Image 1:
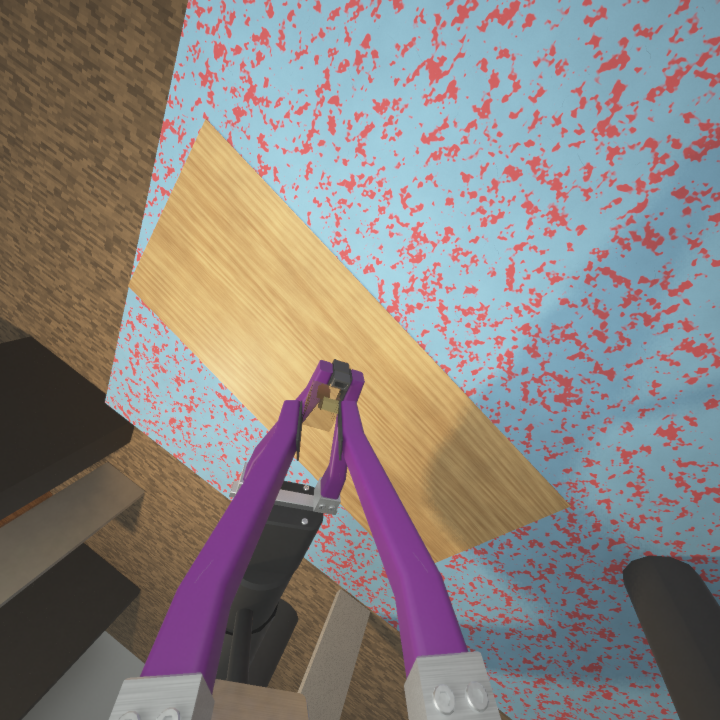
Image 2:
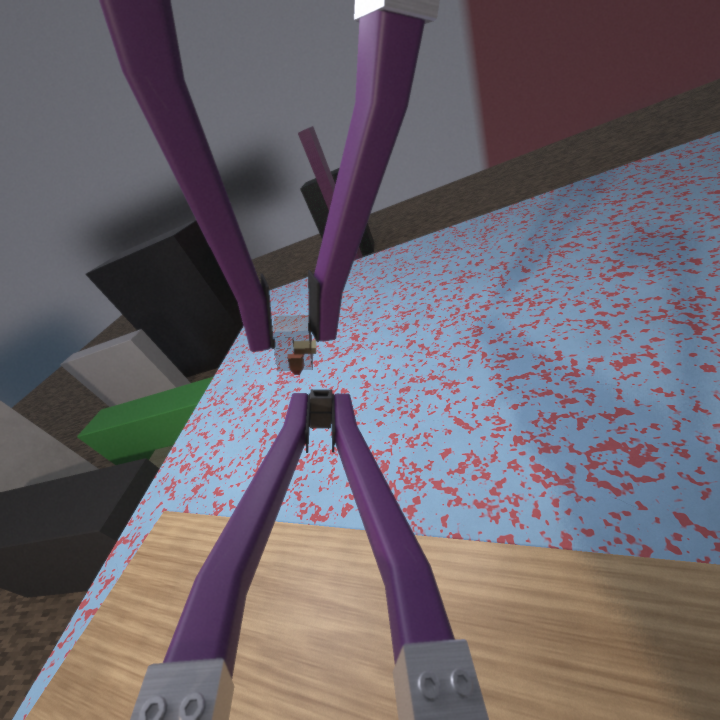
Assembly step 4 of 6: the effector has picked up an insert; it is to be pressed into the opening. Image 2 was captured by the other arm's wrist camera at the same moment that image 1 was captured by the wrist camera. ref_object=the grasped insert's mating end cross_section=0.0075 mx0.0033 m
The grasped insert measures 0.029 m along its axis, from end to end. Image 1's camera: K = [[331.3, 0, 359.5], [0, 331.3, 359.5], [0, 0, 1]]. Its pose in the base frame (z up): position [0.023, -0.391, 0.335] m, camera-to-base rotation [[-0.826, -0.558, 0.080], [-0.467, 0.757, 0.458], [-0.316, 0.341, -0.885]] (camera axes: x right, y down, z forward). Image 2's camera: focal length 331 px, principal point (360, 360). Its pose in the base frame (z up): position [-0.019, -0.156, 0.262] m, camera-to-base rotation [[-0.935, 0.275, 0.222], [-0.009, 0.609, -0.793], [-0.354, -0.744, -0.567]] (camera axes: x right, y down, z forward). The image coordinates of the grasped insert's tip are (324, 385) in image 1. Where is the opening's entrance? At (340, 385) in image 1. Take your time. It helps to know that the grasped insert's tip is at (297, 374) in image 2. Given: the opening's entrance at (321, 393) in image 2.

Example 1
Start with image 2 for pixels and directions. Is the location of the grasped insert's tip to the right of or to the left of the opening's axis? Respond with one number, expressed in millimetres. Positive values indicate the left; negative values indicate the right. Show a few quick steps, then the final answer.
Tip at (297, 374), opening at (321, 393)
Gap along the axis ≈ 9.5 mm
Pushed straight in, it lands at (298, 388)
Its miss has a component of 23.3 px to the left
Scale that way ≈ 2.0 px/mm
Offset = 23.3 / 2.0 = 11.6 mm
So: 11.6
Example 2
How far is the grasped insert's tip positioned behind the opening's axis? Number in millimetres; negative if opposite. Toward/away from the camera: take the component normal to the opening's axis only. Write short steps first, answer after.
Image 2: tip at (297, 374), opening at (321, 393)
Image 1: tip at (324, 385), opening at (340, 385)
Let g be the gap along the axis, d the offset away from image 2's camera, and s the offset to the right in image 2
s ≈ -11.6 mm
In image 2 it looks 9.3 mm out along the axis: 0.72 g + 0.69 d + 0.03 s = 9.3
In image 1 it looks -0.4 mm out along the axis: 0.61 g - 0.74 d + 0.27 s = -0.4
Solving: g = 9.5 mm, d = 4.1 mm
So: 4.1
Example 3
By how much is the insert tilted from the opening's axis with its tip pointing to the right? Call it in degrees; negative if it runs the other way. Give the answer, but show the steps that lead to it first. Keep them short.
Tip at (297, 374)
20 mm back along its center line: (293, 340)
If it were straight, that would be at (296, 340)
The difference has a component of 3.1 px to the left
At about 2.25 px/mm, that's 3.1 / 2.25 = 1.4 mm
Its tail end leans asin(1.4 / 20) = 4° that way, so its tip points to the right
So: 4
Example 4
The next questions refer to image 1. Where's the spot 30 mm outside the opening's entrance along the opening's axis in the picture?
(341, 418)
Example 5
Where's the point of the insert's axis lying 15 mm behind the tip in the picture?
(322, 401)
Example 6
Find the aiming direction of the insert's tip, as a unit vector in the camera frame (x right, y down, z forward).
[-0.01, -0.53, 0.85]
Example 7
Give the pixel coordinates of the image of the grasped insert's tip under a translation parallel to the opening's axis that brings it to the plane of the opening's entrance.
(324, 375)
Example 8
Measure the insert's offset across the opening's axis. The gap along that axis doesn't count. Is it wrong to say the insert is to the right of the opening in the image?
Yes
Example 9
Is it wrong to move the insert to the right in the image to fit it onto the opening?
No
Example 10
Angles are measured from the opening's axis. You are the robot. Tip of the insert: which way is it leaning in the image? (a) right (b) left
a
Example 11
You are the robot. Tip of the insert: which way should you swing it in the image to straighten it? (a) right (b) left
b
